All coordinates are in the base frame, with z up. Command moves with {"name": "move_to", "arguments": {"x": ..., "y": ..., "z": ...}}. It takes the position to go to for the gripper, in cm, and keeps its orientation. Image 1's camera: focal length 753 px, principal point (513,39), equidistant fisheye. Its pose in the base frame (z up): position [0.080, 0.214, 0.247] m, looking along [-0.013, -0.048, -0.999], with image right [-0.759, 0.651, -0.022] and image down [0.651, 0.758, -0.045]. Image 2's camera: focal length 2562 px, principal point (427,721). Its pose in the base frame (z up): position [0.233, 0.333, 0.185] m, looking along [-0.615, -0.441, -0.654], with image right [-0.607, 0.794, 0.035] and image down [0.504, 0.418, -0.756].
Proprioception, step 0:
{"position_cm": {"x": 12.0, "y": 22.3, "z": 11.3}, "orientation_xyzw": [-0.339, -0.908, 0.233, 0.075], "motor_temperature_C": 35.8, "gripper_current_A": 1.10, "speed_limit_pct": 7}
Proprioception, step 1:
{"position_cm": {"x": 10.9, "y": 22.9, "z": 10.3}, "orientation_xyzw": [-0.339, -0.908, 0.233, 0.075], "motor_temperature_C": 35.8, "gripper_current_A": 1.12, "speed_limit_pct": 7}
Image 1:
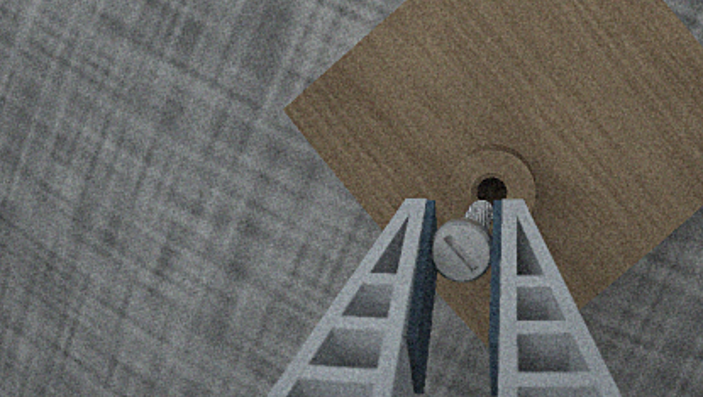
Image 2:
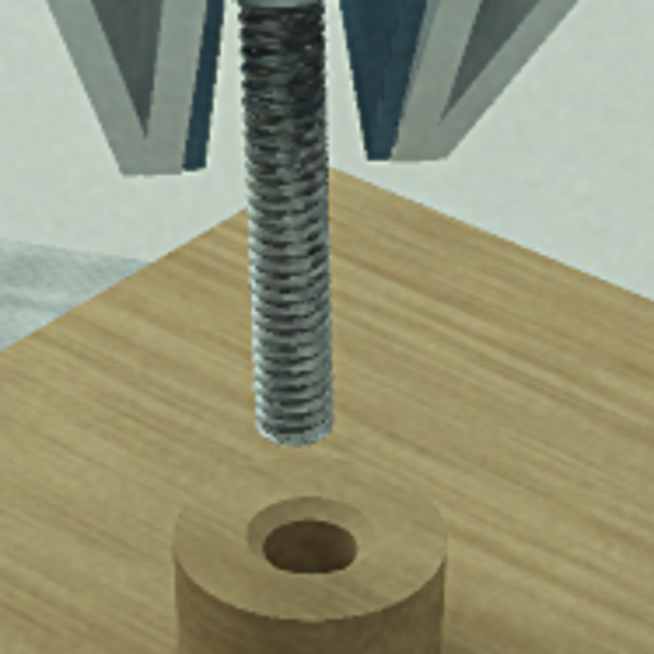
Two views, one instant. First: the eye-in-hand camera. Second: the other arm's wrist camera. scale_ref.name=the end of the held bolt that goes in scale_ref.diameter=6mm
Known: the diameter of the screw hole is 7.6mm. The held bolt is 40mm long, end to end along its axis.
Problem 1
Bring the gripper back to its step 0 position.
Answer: {"name": "move_to", "arguments": {"x": 12.0, "y": 22.3, "z": 11.3}}

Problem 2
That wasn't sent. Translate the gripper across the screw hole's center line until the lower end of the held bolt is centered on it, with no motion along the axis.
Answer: {"name": "move_to", "arguments": {"x": 10.6, "y": 22.8, "z": 10.3}}

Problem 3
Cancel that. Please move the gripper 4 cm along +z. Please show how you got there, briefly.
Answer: Now at {"x": 10.9, "y": 22.9, "z": 10.3}
Move by {"x": 0.0, "y": 0.0, "z": 4.0}
x: 10.9 + 0.0 = 10.9
y: 22.9 + 0.0 = 22.9
z: 10.3 + 4.0 = 14.3
=> {"name": "move_to", "arguments": {"x": 10.9, "y": 22.9, "z": 14.3}}

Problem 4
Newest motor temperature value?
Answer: 35.8 C
